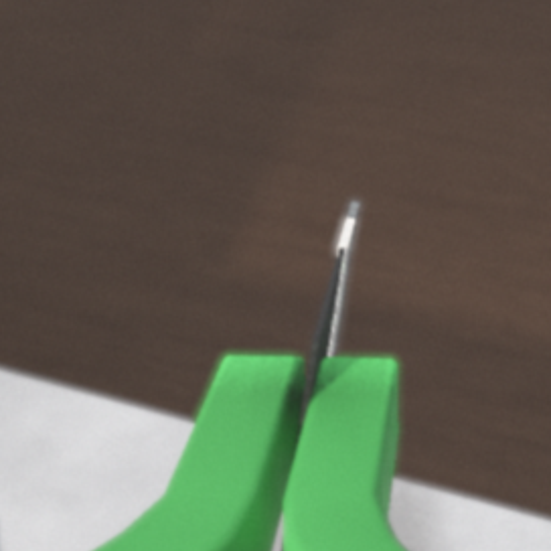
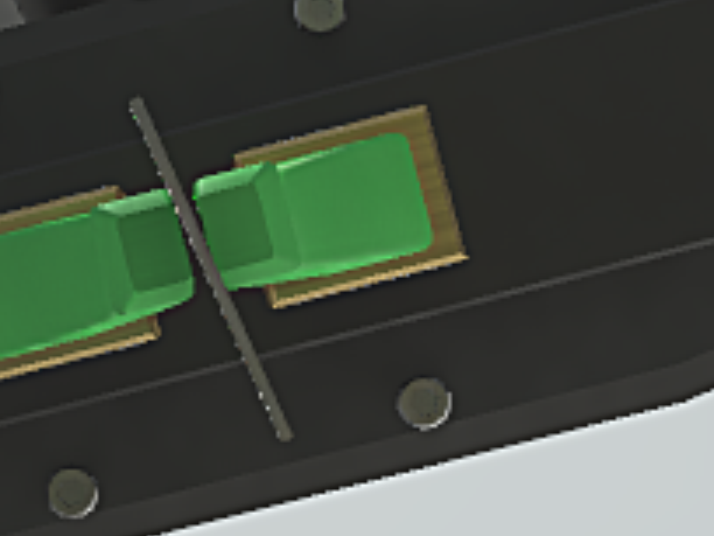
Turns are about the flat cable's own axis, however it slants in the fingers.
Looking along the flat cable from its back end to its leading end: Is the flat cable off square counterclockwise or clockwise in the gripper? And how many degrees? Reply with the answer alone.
Clockwise, 10°

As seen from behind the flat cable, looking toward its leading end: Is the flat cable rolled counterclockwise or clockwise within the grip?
Clockwise

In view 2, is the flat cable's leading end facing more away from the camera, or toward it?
Toward
